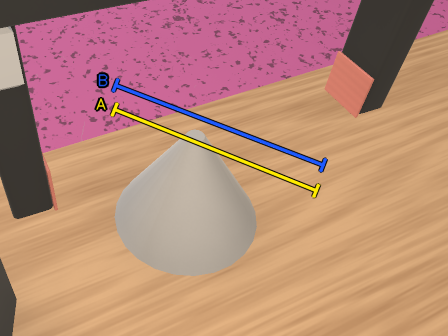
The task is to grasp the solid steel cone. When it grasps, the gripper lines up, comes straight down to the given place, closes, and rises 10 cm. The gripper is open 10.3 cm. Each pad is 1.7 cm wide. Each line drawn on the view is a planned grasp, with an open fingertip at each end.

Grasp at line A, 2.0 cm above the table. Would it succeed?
No
